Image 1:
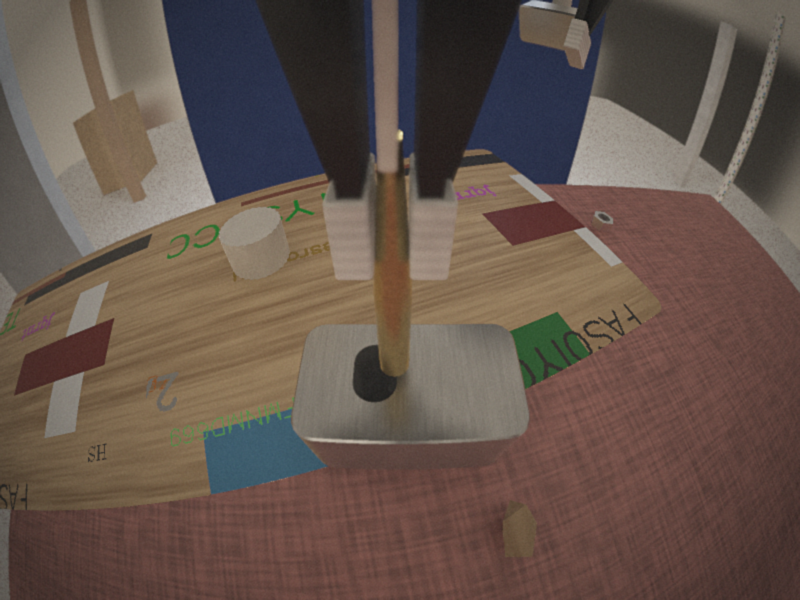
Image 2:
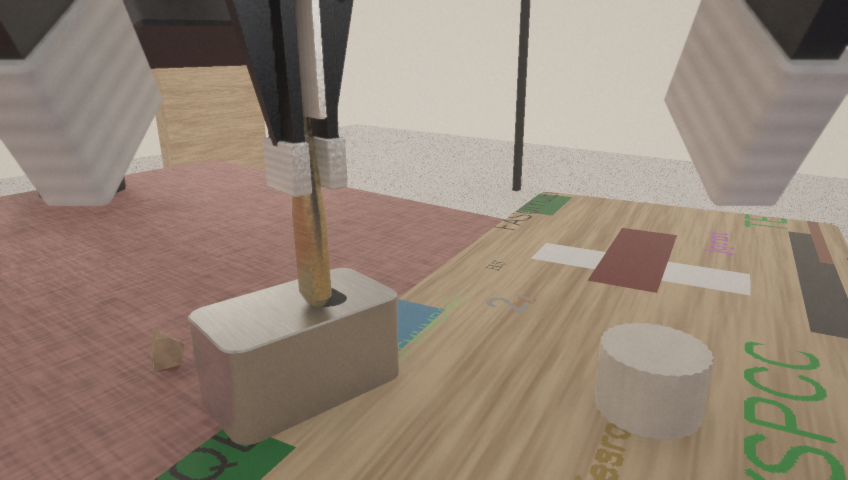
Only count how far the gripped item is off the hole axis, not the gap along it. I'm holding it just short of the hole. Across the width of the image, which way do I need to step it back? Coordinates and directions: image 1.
To the left.
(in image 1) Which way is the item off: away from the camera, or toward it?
away
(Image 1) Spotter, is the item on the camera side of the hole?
No
